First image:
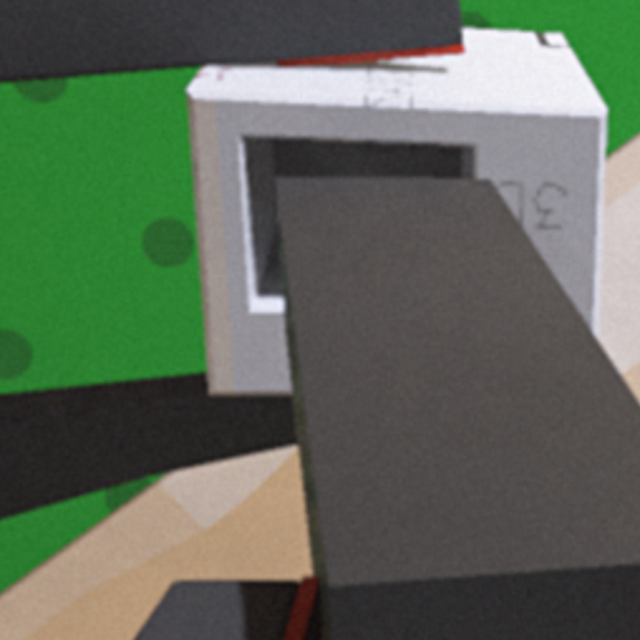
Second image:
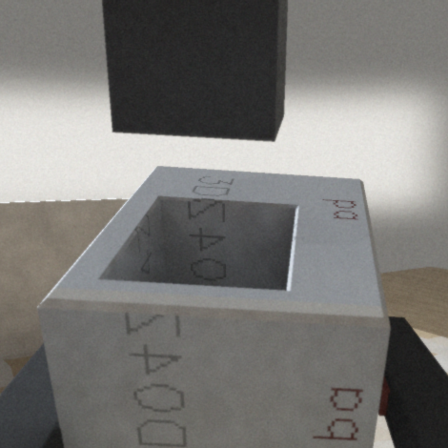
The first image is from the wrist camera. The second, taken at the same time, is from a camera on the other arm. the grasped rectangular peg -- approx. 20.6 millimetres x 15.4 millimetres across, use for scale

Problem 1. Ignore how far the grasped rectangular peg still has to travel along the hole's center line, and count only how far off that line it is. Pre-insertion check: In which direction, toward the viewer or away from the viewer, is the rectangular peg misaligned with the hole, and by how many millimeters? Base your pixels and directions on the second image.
Away from the viewer, 2.8 mm

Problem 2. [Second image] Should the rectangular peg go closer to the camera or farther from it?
Closer

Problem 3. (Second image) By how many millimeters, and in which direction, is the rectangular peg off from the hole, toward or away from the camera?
2.8 mm away from the camera

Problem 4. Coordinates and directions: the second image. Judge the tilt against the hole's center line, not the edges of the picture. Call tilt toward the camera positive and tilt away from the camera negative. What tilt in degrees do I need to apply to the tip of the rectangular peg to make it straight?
-6°

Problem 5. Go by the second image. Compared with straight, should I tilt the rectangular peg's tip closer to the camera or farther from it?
Farther from the camera.
